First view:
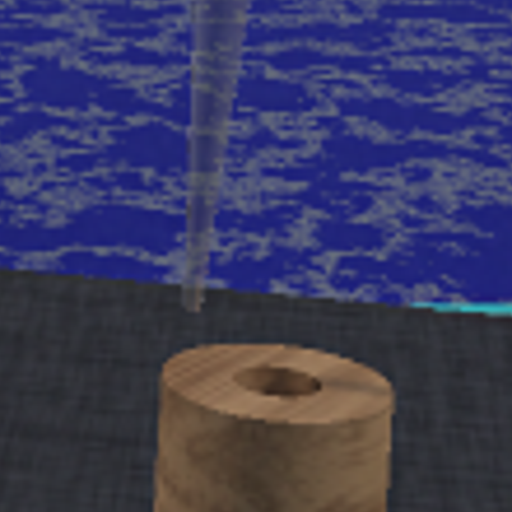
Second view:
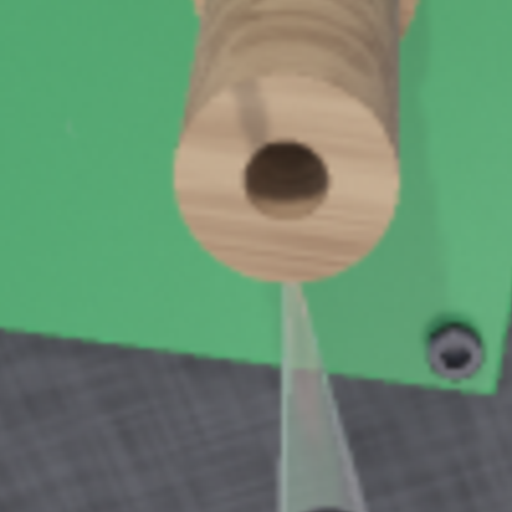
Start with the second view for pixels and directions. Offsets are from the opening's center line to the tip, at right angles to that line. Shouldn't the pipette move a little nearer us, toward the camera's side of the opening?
Yes
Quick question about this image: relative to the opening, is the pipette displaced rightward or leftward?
It's displaced rightward.
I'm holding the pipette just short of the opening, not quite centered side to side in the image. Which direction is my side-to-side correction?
Leftward.
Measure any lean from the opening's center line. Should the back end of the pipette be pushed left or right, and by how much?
Left, 5°
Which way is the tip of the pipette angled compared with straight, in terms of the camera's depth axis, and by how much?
Away from the camera, 5°
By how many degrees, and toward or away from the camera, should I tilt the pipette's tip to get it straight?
5 degrees, toward the camera.
